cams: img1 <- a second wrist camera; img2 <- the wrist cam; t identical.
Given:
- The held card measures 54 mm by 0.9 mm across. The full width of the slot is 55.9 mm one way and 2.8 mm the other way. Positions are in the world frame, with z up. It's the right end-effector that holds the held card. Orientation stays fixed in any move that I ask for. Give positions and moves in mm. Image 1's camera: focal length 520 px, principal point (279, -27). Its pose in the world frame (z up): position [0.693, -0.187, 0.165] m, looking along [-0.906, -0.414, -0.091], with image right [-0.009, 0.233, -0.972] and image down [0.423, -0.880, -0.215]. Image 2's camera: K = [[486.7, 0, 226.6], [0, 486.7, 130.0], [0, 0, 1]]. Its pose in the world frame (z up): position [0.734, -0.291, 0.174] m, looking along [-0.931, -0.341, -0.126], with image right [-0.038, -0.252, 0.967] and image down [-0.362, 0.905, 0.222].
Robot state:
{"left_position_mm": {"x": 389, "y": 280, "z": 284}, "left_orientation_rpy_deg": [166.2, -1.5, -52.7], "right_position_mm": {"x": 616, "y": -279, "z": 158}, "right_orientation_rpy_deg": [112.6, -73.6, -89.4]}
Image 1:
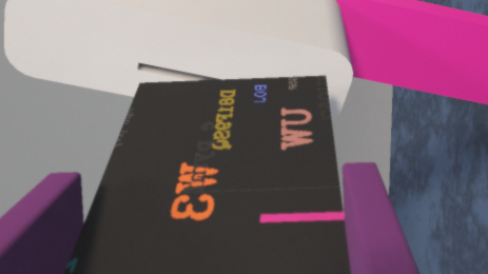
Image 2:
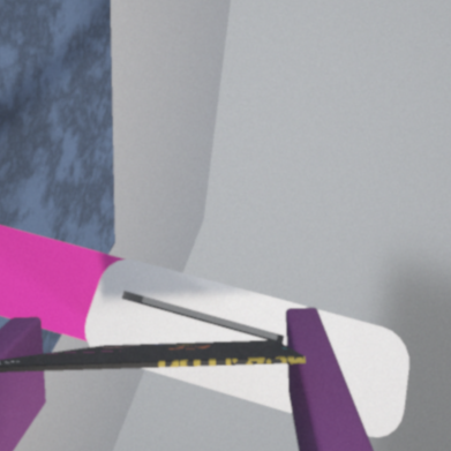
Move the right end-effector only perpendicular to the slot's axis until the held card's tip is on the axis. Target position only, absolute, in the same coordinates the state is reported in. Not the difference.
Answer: {"x": 616, "y": -287, "z": 159}
